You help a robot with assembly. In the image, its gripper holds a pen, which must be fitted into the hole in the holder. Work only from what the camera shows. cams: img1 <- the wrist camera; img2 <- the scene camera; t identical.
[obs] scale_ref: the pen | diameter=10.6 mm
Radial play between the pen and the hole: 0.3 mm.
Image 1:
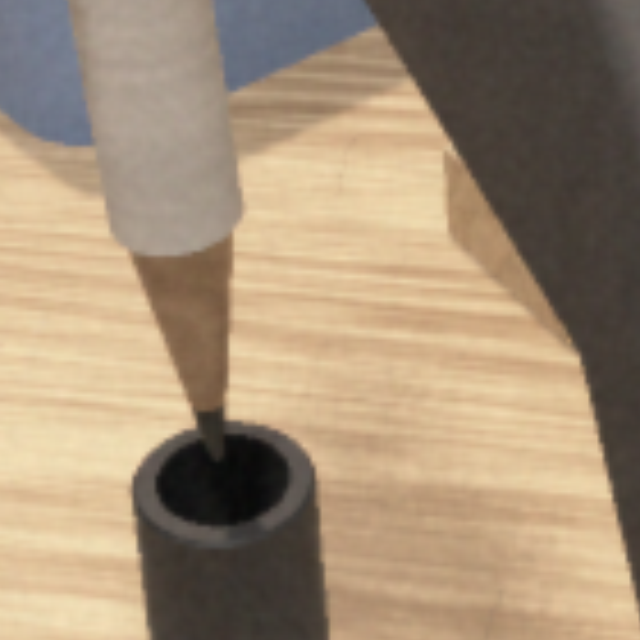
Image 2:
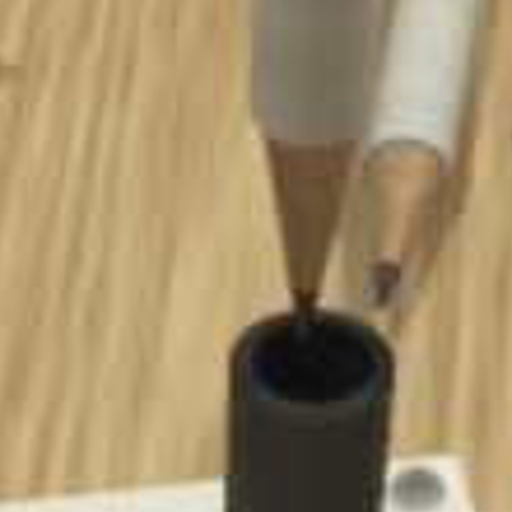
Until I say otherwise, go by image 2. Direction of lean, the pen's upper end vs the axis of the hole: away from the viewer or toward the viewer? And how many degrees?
3° away
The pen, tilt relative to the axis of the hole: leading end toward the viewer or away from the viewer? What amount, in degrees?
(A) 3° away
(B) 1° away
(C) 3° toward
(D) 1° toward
C
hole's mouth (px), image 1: (223, 479)
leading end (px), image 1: (217, 456)
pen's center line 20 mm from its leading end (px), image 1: (182, 252)
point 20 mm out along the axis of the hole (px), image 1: (202, 277)
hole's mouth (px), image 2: (312, 361)
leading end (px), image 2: (303, 334)
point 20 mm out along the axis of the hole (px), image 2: (323, 183)
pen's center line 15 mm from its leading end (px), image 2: (308, 194)
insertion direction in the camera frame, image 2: [0.00, 0.60, 0.80]
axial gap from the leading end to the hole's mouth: 3 mm
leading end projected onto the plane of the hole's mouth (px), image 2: (301, 361)
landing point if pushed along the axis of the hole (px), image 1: (220, 487)
